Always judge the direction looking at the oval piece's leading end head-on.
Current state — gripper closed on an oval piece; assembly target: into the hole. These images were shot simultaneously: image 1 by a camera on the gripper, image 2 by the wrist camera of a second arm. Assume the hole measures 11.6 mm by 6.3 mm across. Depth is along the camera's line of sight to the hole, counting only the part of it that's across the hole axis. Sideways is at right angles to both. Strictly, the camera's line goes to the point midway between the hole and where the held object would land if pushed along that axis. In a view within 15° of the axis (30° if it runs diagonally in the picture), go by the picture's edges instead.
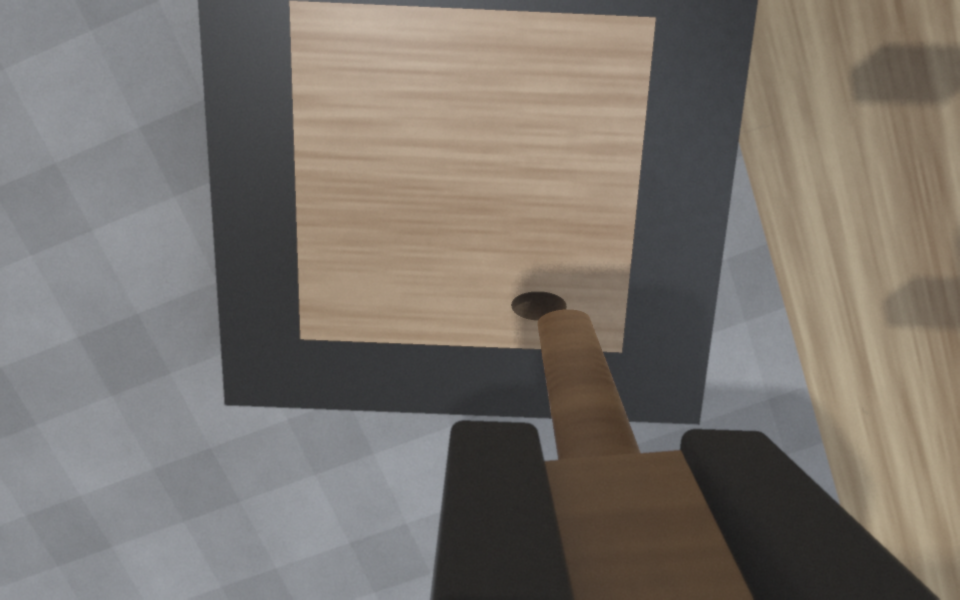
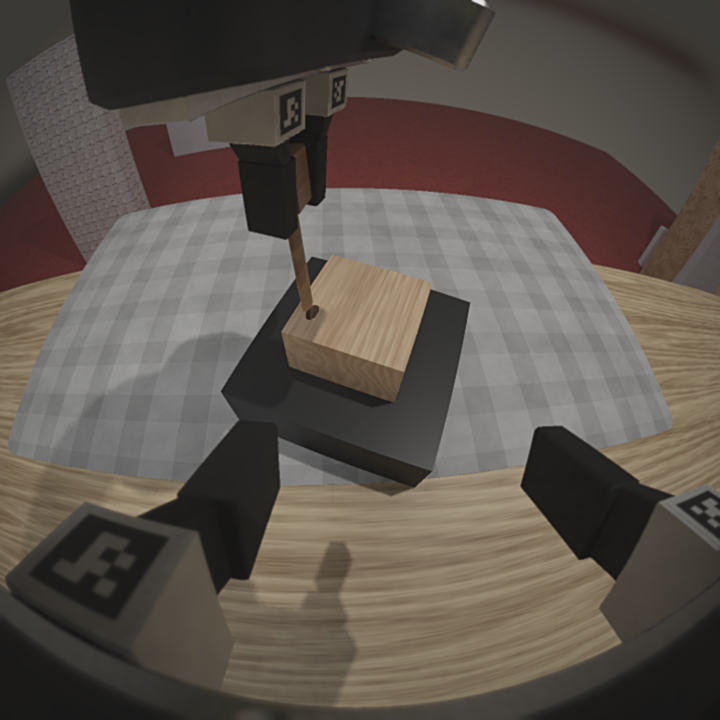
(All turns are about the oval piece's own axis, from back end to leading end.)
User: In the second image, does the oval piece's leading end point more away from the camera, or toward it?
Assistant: Away
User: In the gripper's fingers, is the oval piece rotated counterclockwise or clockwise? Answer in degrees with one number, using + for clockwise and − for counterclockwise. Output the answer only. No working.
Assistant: +9
